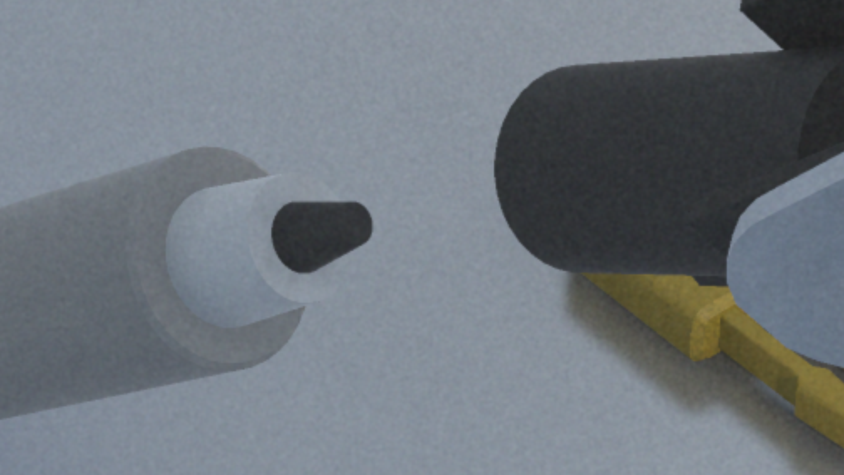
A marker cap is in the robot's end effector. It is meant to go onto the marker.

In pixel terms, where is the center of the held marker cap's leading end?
(578, 168)
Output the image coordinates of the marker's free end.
(355, 223)
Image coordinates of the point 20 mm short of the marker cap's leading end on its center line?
(744, 165)
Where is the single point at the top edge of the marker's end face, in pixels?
(349, 201)
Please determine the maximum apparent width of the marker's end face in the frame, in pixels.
45 px
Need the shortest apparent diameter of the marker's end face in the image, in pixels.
35 px
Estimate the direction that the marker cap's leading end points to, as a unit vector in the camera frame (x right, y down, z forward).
[-0.45, 0.01, 0.89]
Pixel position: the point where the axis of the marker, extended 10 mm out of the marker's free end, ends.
(431, 203)
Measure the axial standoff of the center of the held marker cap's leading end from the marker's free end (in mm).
27.3 mm
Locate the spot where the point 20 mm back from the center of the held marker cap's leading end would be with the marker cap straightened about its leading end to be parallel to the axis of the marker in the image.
(767, 120)
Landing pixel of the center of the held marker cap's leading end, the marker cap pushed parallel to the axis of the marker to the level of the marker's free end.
(357, 225)
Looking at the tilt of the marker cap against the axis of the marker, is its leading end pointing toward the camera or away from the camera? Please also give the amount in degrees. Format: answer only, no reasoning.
Away, 9°
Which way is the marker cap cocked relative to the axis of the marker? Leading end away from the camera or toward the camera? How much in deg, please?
Away, 9°
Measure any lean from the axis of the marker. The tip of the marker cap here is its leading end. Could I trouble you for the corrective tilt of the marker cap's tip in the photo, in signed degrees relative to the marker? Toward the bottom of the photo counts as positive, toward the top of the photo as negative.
+8°
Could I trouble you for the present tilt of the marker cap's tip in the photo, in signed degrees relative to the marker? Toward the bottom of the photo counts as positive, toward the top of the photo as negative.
-8°
